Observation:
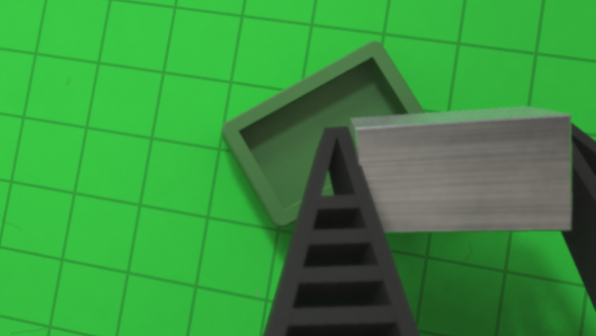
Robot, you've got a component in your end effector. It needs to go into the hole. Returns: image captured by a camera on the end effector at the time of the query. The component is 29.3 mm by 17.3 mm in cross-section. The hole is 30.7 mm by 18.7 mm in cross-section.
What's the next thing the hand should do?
Tilt the component's tail end 9.7° to the right and 12.5° toward the top of the picture, pivoting on its leading end. Roll it 26.0° anticlockwise, as seen from its tail end. Move the component 17.8 mm to the left and 6.0 mm toward the top of the picture. Then slide it straight in.
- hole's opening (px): (328, 133)
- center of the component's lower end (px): (436, 158)
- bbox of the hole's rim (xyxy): [238, 56, 422, 210]
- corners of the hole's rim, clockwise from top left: (238, 130), (372, 56), (422, 136), (284, 210)
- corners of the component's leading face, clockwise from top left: (349, 117), (526, 106), (527, 202), (354, 206)
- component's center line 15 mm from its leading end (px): (451, 171)
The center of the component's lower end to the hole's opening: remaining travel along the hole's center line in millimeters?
Unclear when looking along the axis: roughly 3 to 17 mm. A look from the side would help.
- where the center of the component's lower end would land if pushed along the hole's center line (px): (423, 161)
